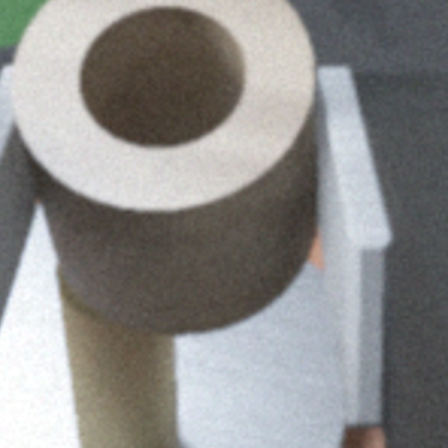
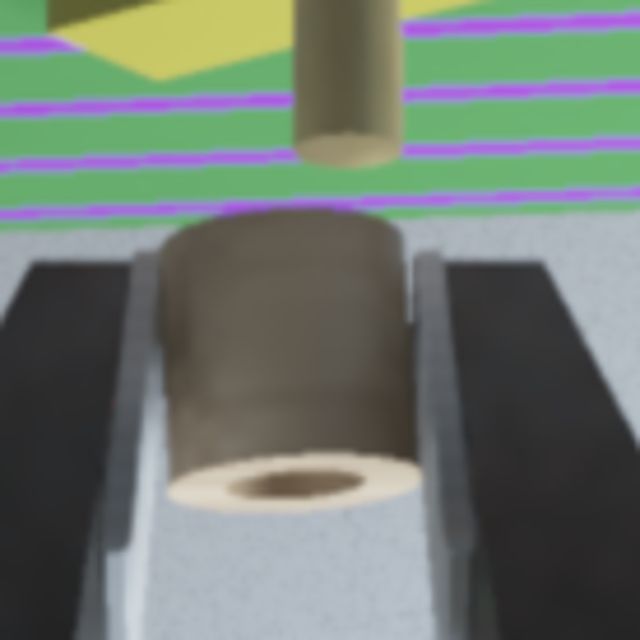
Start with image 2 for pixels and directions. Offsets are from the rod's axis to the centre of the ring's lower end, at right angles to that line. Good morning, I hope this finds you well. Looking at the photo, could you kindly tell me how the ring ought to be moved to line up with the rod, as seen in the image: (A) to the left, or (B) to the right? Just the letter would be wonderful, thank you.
B
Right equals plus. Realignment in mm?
4.6 mm
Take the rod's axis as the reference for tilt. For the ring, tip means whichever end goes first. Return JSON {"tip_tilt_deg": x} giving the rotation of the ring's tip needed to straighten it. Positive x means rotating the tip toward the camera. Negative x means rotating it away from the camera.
{"tip_tilt_deg": 2}
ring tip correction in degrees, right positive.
3
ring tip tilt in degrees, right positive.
-3
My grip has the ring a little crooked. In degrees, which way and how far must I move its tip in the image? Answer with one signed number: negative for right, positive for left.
-3°
